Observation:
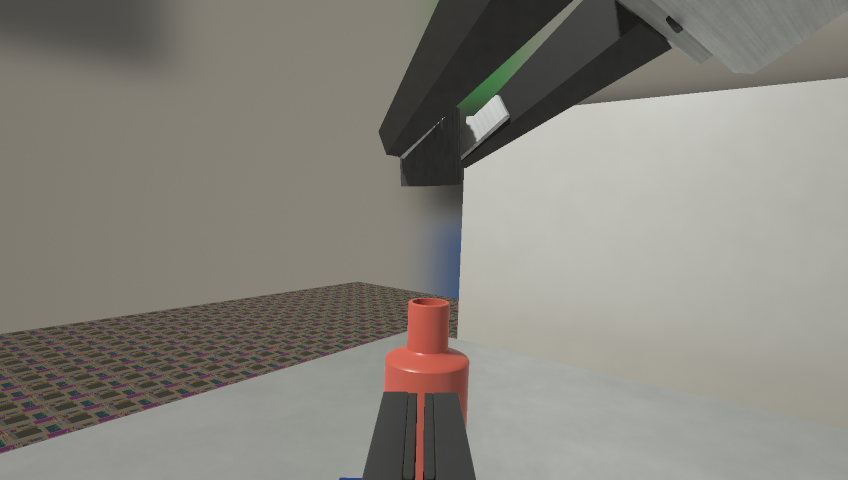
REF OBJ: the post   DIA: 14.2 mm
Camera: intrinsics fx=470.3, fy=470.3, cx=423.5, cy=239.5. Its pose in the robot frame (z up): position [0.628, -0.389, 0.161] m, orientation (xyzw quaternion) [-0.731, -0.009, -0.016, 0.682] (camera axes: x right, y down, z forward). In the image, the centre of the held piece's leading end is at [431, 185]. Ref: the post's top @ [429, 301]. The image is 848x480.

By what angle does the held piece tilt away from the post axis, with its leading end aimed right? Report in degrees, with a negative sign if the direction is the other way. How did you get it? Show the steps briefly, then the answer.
Leading end at [431, 185]
10 mm back along its center line: [430, 154]
If it were straight, that would be at [432, 154]
The difference has a component of 2.1 px left
At about 3.02 px/mm, that's 2.1 / 3.02 = 0.7 mm
Its tail end leans asin(0.7 / 10) = 4° that way, so its leading end points right
Answer: +4
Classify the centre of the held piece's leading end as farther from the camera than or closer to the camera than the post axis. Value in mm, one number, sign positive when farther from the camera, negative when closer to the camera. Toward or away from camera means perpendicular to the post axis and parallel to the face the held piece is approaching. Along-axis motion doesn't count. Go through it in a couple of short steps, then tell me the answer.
Leading end at [431, 185], post at [429, 301]
Gap along the axis ≈ 39.7 mm
Pushed straight on, it lands at [427, 302]
Its miss has a component of 0.8 px closer to the camera
Scale that way ≈ 0.59 px/mm
Offset = 0.8 / 0.59 = 1.4 mm
Answer: -1.4
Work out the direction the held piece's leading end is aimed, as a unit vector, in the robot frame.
[0.07, 0.07, -0.99]
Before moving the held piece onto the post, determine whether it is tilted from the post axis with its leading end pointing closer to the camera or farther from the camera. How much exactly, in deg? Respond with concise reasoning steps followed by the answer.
If it were straight, the held piece would be seen about 93° from end-on
It's seen about 88° from end-on
Its tail end leans 93 - 88 = 5° closer to the camera, so its leading end points farther from the camera
Answer: 5° farther
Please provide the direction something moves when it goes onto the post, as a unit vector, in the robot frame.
[0.00, 0.00, -1.00]
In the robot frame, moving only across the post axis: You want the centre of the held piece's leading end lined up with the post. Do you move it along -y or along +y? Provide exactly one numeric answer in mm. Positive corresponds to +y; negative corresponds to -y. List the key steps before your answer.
Move right ≈ 0.7 mm, along [1.00, -0.03, 0.00]
Move farther from the camera ≈ 1.4 mm, along [0.03, 1.00, 0.00]
y: 0.7 × -0.03 + 1.4 × 1.0 = 1.4 mm
Answer: +1.4
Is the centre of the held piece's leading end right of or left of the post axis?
Left
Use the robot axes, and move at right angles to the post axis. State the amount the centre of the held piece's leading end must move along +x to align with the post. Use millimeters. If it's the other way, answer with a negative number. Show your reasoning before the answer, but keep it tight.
Move right ≈ 0.7 mm, along [1.00, -0.03, 0.00]
Move farther from the camera ≈ 1.4 mm, along [0.03, 1.00, 0.00]
x: 0.7 × 1.0 + 1.4 × 0.03 = 0.7 mm
Answer: +0.7
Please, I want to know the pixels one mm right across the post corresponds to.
2.9
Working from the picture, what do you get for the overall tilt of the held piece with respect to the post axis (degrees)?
6
